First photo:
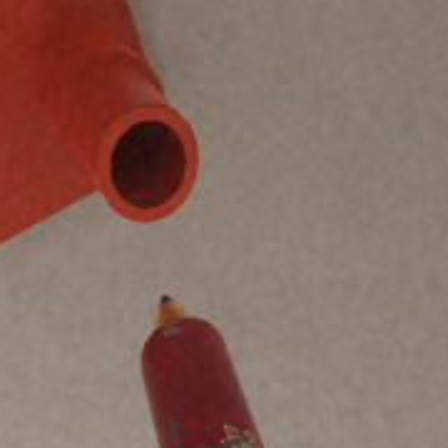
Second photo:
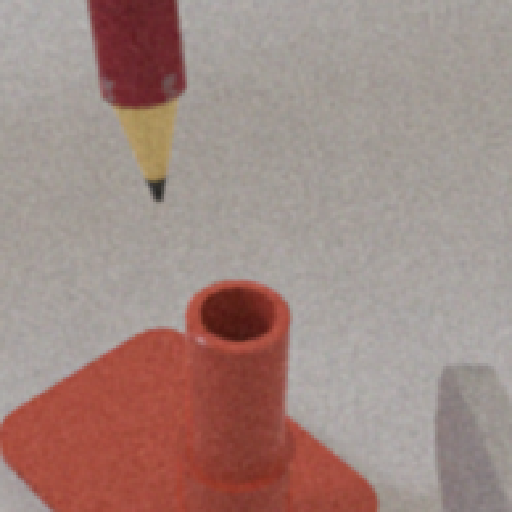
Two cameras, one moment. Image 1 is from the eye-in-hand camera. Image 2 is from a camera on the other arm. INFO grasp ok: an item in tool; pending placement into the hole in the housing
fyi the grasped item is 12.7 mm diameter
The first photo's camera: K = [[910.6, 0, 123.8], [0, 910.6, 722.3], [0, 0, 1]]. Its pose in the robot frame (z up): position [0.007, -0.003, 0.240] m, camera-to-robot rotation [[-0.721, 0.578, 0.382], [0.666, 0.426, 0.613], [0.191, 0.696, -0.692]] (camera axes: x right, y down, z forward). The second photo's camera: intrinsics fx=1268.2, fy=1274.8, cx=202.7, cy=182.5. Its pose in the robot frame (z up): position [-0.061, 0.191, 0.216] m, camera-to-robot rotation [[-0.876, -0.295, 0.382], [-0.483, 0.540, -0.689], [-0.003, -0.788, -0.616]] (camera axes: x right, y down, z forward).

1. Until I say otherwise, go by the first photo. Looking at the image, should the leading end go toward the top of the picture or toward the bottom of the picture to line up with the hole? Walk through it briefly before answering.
Leading end at (165, 299), hole at (148, 165)
Gap along the axis ≈ 25.5 mm
Pushed straight in, it lands at (133, 245)
Its miss has a component of 79.0 px toward the bottom of the picture
Scale that way ≈ 6.36 px/mm
Offset = 79.0 / 6.36 = 12.4 mm
Answer: Up
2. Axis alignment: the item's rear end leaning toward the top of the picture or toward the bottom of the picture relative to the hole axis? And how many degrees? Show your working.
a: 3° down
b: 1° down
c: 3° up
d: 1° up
Leading end at (165, 299)
30 mm back along its center line: (194, 395)
If it were straight, that would be at (213, 381)
The difference has a component of 12.9 px toward the bottom of the picture
At about 7.05 px/mm, that's 12.9 / 7.05 = 1.8 mm
Its rear end leans asin(1.8 / 30) = 3° that way, so its leading end points toward the top of the picture
Answer: a
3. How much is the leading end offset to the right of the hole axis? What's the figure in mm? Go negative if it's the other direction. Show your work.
Leading end at (165, 299), hole at (148, 165)
Gap along the axis ≈ 25.5 mm
Pushed straight in, it lands at (133, 245)
Its miss has a component of 14.1 px to the left
Scale that way ≈ 5.63 px/mm
Offset = 14.1 / 5.63 = 2.5 mm
Answer: -2.5
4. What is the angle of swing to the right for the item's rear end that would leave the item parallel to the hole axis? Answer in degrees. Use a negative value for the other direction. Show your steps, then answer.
Leading end at (165, 299)
30 mm back along its center line: (194, 395)
If it were straight, that would be at (213, 381)
The difference has a component of 18.7 px to the left
At about 7.1 px/mm, that's 18.7 / 7.1 = 2.6 mm
Its rear end leans asin(2.6 / 30) = 5° that way, so its leading end points to the right
Answer: +5
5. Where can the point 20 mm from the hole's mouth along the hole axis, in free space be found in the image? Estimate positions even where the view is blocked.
(175, 201)
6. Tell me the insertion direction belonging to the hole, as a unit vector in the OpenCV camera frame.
[-0.19, -0.70, 0.69]
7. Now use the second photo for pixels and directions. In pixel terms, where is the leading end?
(158, 200)
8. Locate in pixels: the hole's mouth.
(238, 313)
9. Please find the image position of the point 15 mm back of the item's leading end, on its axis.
(147, 116)
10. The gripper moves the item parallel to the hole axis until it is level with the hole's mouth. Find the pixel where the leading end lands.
(162, 320)
